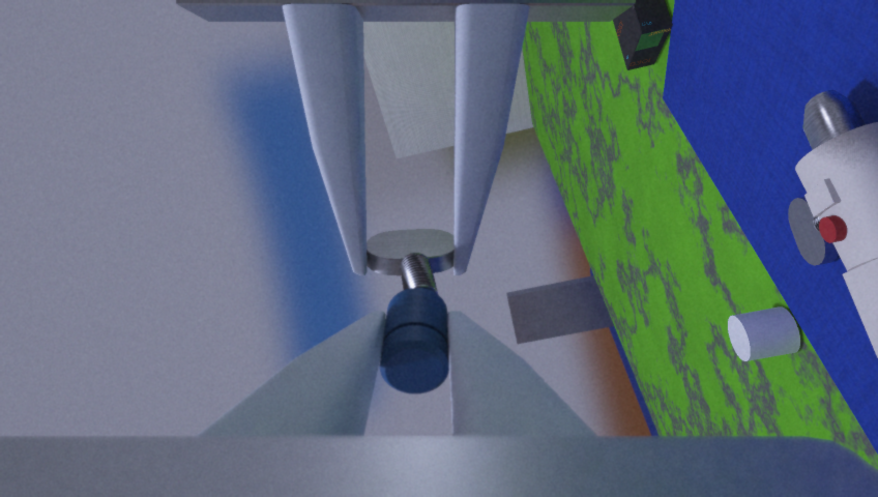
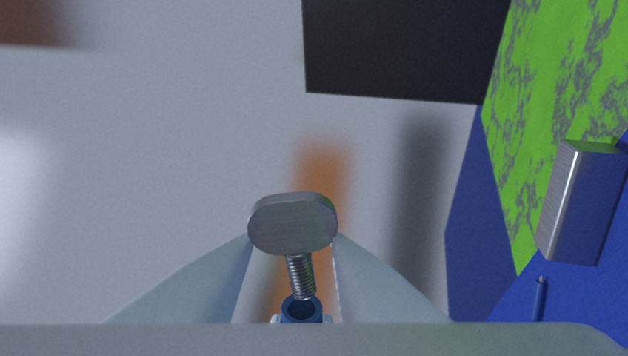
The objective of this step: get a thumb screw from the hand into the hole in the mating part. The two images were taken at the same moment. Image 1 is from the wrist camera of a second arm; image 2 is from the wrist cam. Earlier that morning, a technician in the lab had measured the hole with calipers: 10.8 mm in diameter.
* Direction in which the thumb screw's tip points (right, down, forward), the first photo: [0.13, 0.44, -0.89]
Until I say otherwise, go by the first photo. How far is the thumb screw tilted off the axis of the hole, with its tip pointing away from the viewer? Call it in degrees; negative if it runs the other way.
-2
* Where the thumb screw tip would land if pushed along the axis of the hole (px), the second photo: (304, 305)
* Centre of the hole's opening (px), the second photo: (301, 307)
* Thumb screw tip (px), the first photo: (422, 300)
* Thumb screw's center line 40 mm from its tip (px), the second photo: (288, 202)
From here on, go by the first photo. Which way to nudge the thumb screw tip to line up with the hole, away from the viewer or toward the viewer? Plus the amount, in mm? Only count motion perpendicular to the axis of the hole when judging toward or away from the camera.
Toward, 0.8 mm
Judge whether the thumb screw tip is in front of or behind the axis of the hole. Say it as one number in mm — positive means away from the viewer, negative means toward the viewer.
+0.8
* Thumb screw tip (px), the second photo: (304, 291)
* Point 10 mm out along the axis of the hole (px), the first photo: (418, 292)
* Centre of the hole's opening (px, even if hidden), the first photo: (417, 312)
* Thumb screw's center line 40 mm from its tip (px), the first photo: (409, 239)
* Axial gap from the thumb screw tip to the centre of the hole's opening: 7.2 mm
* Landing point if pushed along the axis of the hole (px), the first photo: (421, 315)
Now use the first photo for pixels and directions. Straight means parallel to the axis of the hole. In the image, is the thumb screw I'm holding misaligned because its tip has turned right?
Yes
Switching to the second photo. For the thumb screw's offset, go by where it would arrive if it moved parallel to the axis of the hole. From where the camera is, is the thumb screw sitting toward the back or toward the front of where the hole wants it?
back
